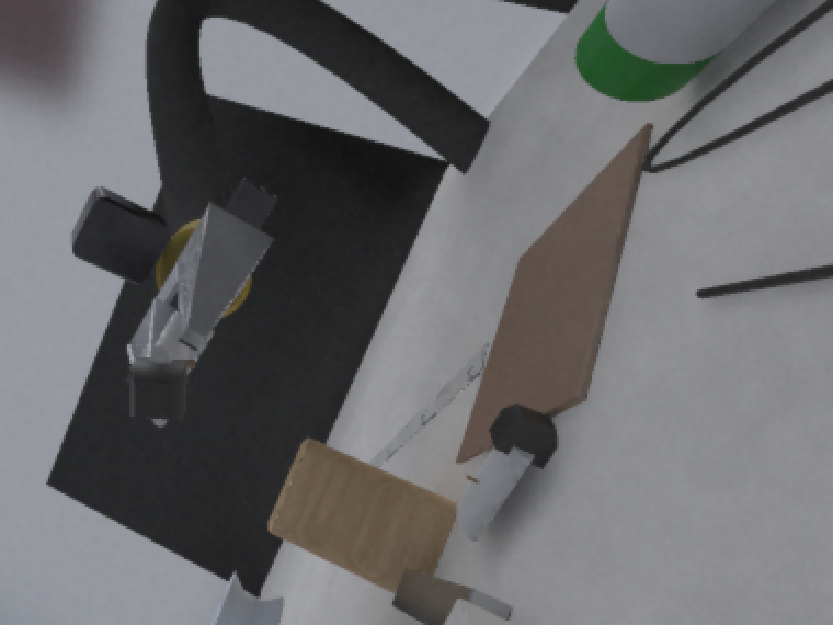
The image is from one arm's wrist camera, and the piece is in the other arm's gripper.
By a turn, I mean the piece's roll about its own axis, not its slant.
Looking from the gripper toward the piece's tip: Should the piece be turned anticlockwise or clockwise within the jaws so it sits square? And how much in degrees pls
Anticlockwise, 29.6 deg
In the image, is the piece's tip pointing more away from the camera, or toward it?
Toward
